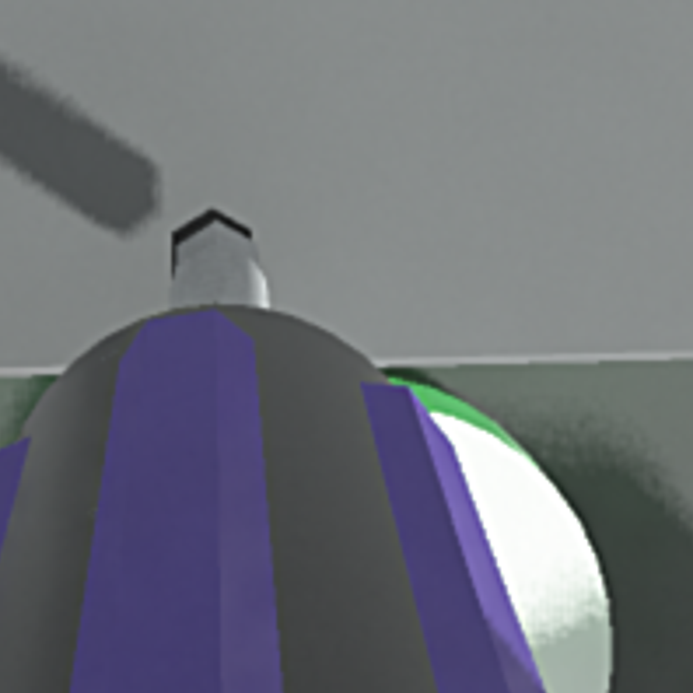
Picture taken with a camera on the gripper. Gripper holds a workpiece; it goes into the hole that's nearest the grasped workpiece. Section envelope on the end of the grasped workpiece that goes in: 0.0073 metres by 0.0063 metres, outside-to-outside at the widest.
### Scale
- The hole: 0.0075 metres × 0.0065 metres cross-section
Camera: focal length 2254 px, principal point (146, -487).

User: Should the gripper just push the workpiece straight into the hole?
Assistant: No. Tilt the workpiece's rear end 5° to the right, pivoting on its tip. Then push it straight in.
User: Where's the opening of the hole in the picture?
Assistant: (212, 255)
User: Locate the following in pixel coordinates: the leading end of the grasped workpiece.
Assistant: (218, 267)
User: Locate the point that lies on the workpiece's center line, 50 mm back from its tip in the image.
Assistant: (222, 457)
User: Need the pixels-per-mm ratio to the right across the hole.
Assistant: 12.3
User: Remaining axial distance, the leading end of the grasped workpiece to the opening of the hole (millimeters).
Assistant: Unclear from nearly end-on: roughly 2 to 22 mm. A side view would settle it.
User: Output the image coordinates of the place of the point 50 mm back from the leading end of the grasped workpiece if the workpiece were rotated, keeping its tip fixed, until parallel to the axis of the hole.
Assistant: (306, 460)
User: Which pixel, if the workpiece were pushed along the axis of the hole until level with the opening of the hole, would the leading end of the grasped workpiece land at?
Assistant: (212, 254)
